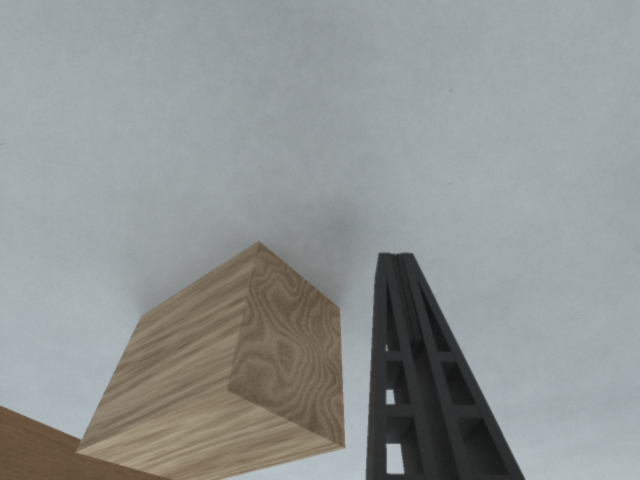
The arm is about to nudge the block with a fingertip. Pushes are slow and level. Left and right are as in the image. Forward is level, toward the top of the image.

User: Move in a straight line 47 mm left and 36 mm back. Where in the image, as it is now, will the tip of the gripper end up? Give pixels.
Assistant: (236, 340)

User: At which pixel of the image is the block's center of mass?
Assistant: (225, 370)

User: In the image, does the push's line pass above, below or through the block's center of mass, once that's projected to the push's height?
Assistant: Above it

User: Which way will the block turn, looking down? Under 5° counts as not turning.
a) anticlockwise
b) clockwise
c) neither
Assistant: a

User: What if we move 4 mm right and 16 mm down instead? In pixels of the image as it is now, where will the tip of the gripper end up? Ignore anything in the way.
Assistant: (399, 226)

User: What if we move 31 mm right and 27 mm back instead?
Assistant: (481, 326)
